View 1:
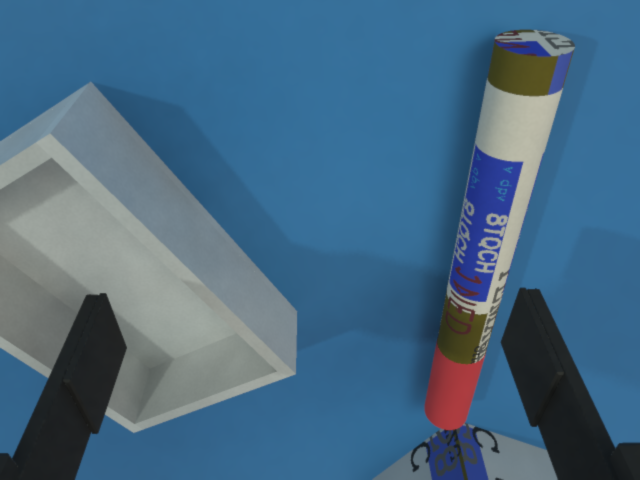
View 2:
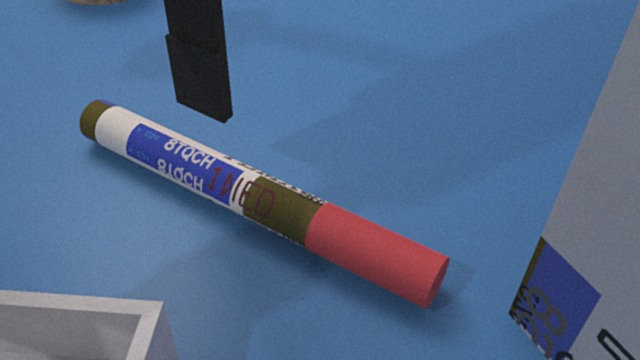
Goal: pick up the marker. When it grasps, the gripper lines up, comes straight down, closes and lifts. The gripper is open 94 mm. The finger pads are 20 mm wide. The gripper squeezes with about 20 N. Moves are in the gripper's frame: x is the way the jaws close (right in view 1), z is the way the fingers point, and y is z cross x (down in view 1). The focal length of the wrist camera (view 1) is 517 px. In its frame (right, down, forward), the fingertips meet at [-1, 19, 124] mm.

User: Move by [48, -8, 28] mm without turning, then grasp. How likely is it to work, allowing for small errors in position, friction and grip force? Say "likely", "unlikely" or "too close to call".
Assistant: likely
